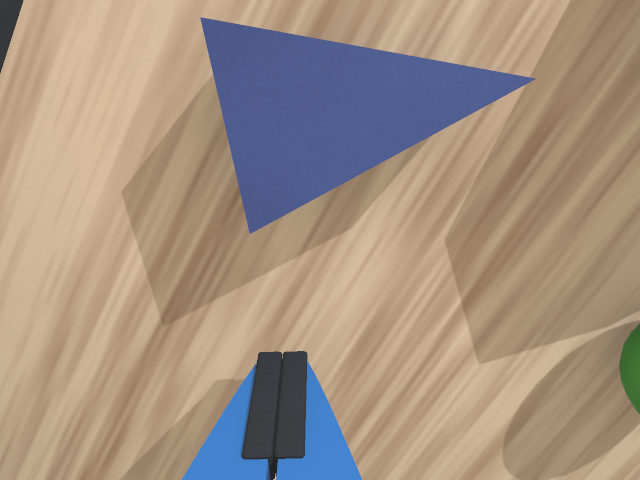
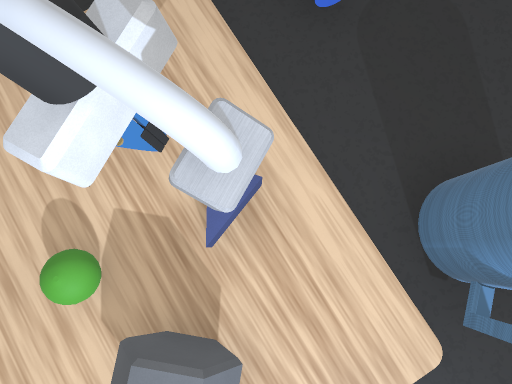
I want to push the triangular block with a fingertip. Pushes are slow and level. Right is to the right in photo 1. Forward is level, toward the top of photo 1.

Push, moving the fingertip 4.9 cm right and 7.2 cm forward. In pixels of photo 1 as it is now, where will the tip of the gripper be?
[523, 43]

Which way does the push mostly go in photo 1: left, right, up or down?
up

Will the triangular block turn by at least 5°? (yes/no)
yes
